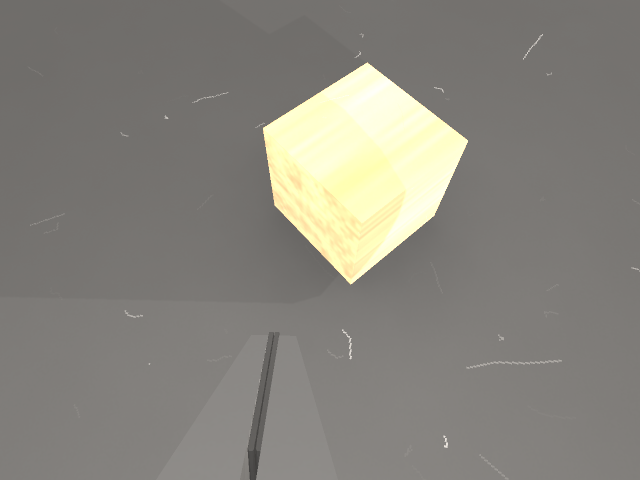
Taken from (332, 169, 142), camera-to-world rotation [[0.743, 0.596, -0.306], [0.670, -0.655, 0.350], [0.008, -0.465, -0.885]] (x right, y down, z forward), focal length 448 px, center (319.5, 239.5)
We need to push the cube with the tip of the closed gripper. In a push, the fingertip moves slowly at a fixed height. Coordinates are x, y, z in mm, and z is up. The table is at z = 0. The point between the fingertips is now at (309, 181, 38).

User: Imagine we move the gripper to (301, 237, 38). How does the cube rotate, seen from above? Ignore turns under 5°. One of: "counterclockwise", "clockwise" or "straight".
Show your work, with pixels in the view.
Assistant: The push goes from (275, 357) to (397, 187).
In the view, it goes mostly up.
The center of mass is at (358, 177). Projected to the push's height, it's at (363, 143).
The push's line passes right of the center of mass.
Pushing up, right of the center of mass, turns it counterclockwise.
Answer: counterclockwise
